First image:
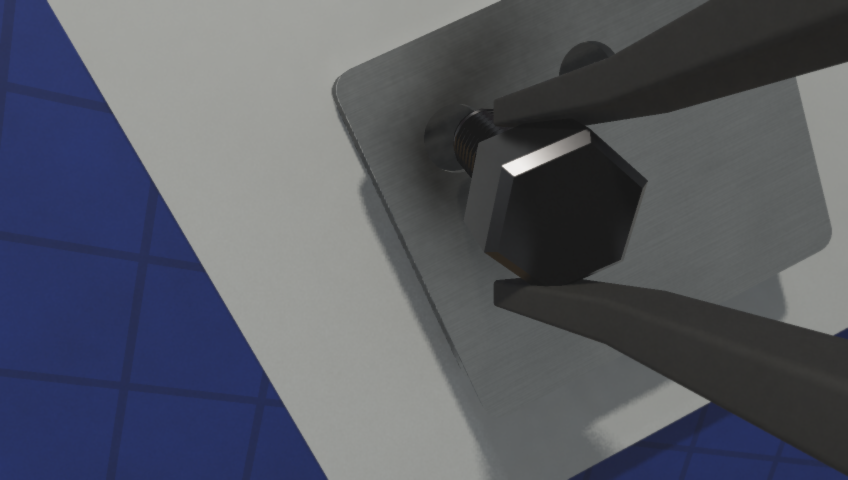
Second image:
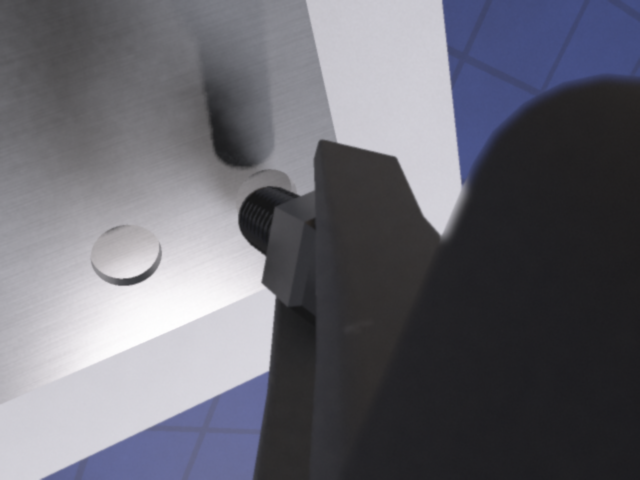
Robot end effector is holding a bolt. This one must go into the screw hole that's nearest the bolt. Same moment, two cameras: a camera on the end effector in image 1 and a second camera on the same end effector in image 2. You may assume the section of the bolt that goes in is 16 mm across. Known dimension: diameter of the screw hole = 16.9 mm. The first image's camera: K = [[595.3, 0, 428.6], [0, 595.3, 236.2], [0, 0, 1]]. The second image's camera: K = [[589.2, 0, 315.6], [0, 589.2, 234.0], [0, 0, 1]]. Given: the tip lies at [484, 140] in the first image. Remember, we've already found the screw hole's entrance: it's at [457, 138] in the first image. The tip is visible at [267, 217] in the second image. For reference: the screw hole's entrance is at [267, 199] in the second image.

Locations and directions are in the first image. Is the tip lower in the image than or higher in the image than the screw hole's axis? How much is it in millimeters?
1 mm higher

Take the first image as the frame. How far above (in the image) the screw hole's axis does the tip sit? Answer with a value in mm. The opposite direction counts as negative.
1

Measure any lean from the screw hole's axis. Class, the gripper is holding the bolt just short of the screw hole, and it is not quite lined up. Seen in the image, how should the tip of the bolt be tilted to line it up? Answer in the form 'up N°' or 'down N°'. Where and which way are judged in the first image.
down 11°

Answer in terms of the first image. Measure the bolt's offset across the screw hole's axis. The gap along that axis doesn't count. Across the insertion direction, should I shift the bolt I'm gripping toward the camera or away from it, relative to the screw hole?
I should shift it toward the camera.

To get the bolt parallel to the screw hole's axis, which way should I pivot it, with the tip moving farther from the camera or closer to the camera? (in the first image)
farther

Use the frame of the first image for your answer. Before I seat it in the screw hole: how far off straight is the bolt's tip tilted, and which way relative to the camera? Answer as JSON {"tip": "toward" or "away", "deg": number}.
{"tip": "toward", "deg": 2}
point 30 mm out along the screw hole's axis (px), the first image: [494, 147]
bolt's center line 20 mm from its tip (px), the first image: [512, 166]
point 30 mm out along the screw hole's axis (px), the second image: [310, 249]
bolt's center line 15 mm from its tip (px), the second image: [291, 230]
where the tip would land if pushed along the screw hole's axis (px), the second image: [253, 200]
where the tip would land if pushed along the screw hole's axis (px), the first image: [471, 138]

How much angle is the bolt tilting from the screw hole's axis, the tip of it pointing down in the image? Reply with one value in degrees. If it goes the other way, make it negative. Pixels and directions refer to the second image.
11
